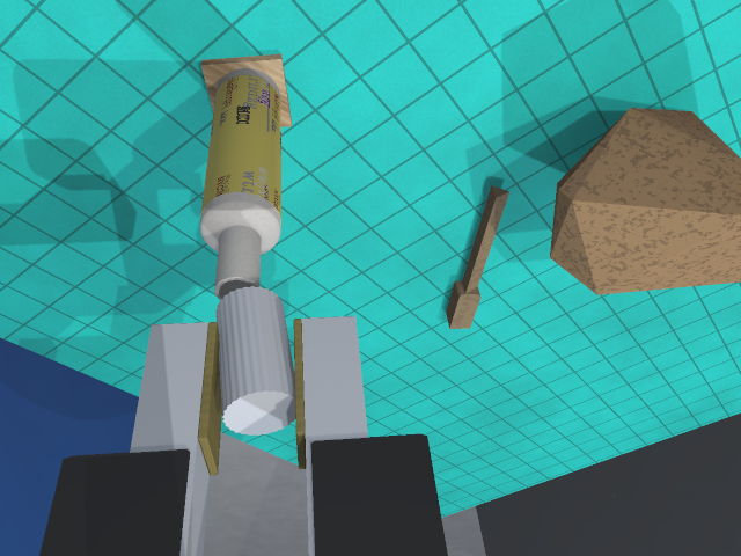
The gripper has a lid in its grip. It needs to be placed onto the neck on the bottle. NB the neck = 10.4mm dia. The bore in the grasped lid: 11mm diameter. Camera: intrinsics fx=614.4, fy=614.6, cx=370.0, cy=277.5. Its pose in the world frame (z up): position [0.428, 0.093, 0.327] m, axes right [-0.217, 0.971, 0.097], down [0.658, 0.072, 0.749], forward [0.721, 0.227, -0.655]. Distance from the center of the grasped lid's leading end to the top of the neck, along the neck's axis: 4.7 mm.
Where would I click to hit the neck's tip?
(237, 292)

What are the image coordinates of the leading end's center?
(249, 310)

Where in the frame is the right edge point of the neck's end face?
(259, 293)

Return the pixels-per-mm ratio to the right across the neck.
4.3

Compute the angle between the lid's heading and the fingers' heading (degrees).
8°

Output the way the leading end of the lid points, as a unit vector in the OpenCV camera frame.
[-0.22, -0.69, 0.69]

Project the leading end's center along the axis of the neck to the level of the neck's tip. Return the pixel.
(250, 294)

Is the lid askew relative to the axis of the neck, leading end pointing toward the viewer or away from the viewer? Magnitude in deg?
Away, 5°

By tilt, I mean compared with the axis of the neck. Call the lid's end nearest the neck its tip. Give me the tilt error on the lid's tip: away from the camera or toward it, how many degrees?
Away from the camera, 5°

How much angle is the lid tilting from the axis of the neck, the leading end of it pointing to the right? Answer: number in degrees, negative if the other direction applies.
-6

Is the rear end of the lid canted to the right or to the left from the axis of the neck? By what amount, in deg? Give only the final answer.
Right, 6°

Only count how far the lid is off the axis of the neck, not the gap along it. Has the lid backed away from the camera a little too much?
Yes

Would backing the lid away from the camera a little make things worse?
Yes

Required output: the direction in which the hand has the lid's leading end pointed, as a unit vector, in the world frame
[0.09, -0.11, -0.99]

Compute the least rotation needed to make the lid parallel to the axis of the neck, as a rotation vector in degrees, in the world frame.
[6, 5, 0]
